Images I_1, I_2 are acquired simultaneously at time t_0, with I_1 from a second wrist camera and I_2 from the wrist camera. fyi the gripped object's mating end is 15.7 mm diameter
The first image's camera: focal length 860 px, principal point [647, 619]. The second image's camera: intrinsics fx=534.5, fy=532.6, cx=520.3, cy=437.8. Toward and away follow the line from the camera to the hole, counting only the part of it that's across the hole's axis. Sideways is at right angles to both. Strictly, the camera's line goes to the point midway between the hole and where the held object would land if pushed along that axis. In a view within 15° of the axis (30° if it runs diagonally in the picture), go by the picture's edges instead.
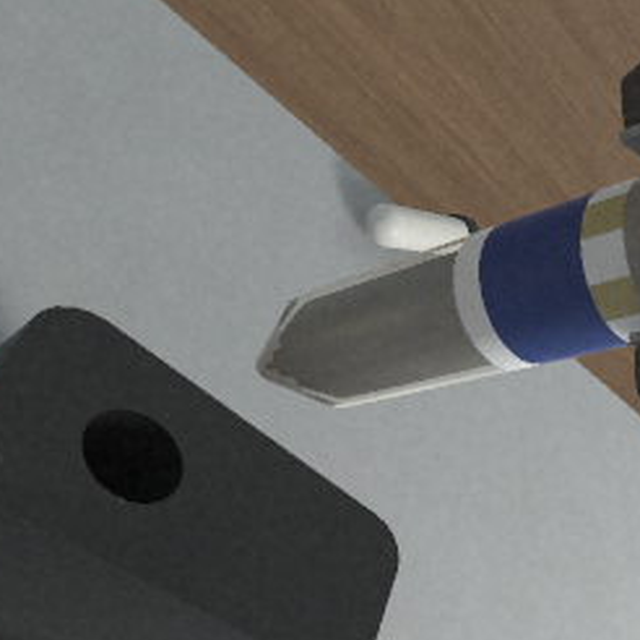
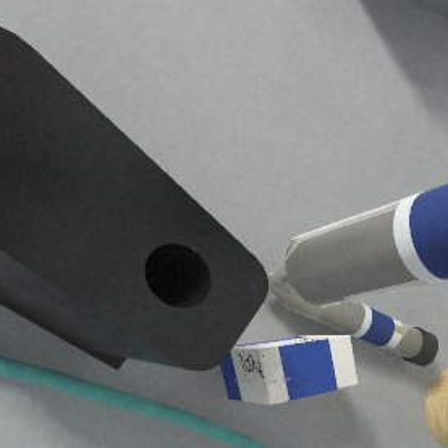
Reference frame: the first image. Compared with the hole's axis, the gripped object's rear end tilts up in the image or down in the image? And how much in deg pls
8.6° down

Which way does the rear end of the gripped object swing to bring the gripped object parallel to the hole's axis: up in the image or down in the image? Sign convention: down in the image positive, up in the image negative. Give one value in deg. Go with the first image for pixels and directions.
-8.6

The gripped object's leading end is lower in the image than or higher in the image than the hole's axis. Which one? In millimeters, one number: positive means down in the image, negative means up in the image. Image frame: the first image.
-1.4

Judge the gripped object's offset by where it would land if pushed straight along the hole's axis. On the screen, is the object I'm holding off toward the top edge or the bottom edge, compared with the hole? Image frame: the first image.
top
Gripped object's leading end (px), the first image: [267, 367]
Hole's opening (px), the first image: [134, 456]
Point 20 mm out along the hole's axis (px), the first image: [197, 420]
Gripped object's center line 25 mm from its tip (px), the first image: [383, 334]
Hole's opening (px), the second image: [179, 276]
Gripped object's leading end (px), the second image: [278, 281]
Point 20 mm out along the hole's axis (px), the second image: [219, 277]
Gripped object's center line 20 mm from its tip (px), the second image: [334, 265]
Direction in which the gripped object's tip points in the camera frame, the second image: [-0.85, 0.01, 0.53]
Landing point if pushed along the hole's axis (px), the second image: [185, 279]
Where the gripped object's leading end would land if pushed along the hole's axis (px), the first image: [124, 452]

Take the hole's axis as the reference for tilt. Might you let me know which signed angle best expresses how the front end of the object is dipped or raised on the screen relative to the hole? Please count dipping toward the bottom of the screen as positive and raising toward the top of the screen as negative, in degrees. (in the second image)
+10.2°

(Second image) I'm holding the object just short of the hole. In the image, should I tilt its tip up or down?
Up
